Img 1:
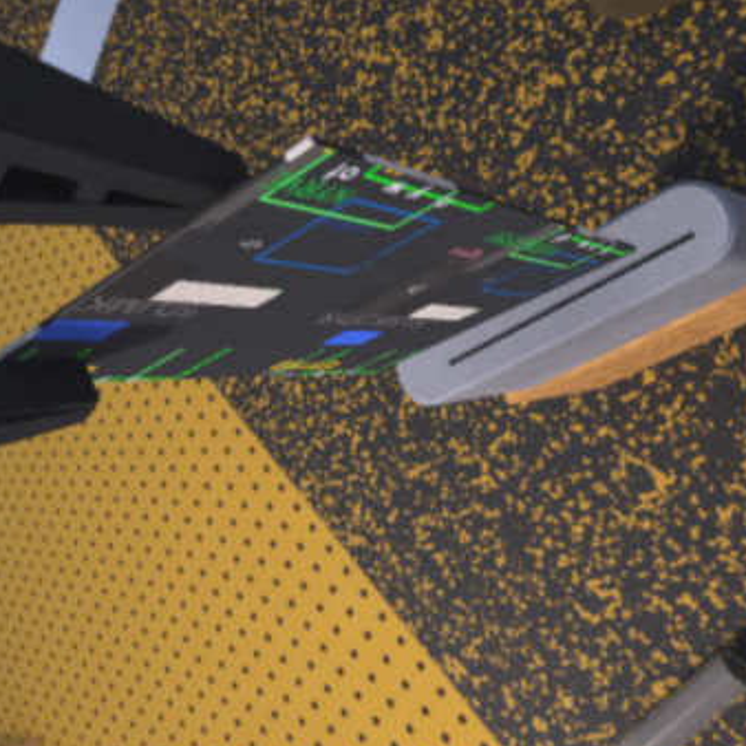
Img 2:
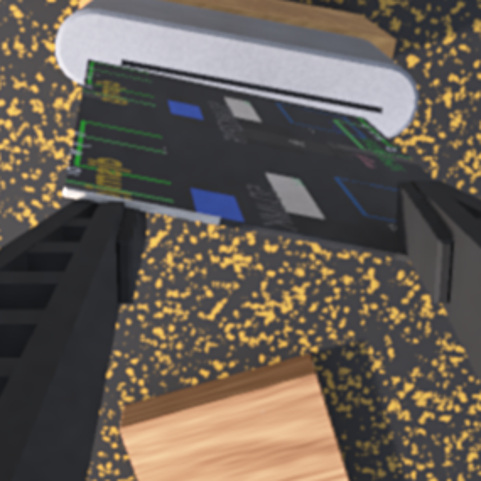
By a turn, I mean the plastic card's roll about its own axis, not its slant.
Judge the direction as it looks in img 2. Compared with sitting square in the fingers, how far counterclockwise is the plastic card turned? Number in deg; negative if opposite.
-13

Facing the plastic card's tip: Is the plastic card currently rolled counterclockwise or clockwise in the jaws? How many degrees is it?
13° counterclockwise

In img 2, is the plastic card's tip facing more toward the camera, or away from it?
Away
